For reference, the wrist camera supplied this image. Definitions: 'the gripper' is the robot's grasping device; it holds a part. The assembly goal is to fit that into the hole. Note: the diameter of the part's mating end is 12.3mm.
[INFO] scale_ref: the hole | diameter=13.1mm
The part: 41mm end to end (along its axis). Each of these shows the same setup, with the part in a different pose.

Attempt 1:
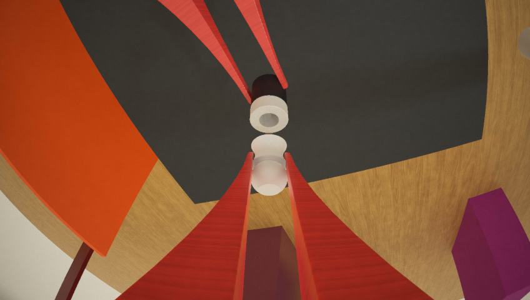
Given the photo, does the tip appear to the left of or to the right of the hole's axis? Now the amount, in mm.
left, 0.1 mm

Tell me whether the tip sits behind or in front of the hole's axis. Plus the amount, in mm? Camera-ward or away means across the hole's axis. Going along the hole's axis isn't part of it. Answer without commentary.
behind, 6.2 mm

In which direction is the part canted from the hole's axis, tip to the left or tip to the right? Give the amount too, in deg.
0.0°

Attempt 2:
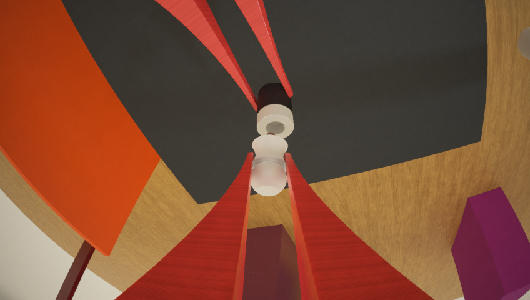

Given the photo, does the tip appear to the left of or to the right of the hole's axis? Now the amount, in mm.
left, 3.3 mm

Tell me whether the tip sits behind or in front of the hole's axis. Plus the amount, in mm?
in front, 3.1 mm

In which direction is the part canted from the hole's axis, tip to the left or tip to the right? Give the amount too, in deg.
right, 2.7°
